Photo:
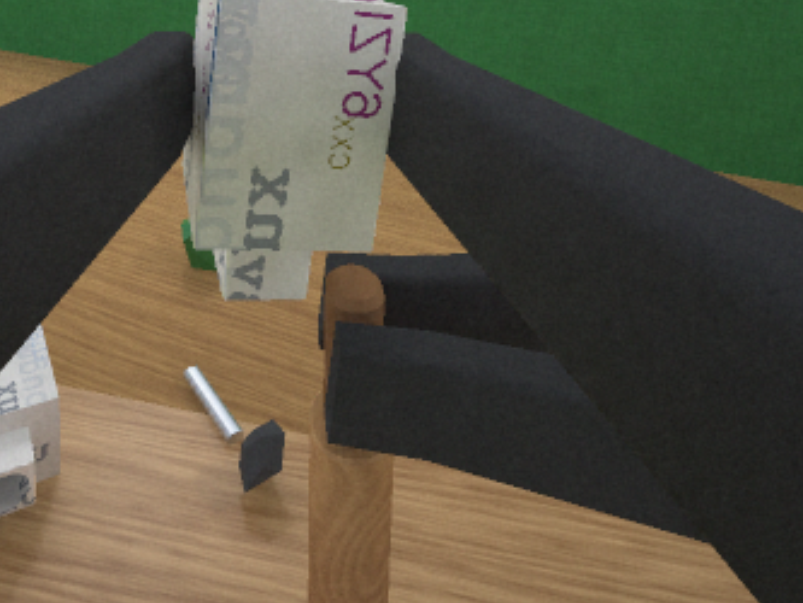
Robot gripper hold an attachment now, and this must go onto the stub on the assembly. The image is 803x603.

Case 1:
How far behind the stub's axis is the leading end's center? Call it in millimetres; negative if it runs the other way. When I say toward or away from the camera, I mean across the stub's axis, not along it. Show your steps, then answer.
Leading end at [256, 272], stub at [354, 281]
Gap along the axis ≈ 1.4 mm
Pushed straight on, it lands at [256, 278]
Its miss has a component of 0.2 px away from the viewer
Scale that way ≈ 2.83 px/mm
Offset = 0.2 / 2.83 = 0.1 mm
Answer: +0.1

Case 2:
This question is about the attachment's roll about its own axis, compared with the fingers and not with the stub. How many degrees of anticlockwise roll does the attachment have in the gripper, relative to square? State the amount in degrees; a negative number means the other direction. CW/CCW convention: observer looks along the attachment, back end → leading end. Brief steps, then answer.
Across its leading end, its midline runs from [216, 271] to [295, 272]
Square in the fingers, that would run from [216, 267] to [296, 276]
So it's rolled about 12° anticlockwise
Answer: +12

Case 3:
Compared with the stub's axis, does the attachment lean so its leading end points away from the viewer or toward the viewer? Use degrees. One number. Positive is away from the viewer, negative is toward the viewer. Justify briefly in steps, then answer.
If it were straight, the attachment would be seen about 59° from end-on
It's seen about 61° from end-on
Its back end leans 61 - 59 = 2° away from the viewer, so its leading end points toward the viewer
Answer: -2

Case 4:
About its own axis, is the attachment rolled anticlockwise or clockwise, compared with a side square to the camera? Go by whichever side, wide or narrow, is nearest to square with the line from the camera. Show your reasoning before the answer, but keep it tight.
Across its leading end, its midline runs from [216, 271] to [295, 272]
Square to the camera, that would run from [216, 267] to [296, 277]
So it's rolled about 13° anticlockwise
Answer: anticlockwise

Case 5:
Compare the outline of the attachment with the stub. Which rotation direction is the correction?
Clockwise

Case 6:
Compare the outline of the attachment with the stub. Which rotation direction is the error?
Counterclockwise

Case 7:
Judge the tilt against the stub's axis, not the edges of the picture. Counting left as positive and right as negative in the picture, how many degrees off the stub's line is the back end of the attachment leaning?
-7°
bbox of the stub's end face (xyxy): [333, 264, 376, 300]
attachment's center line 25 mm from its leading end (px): [271, 151]
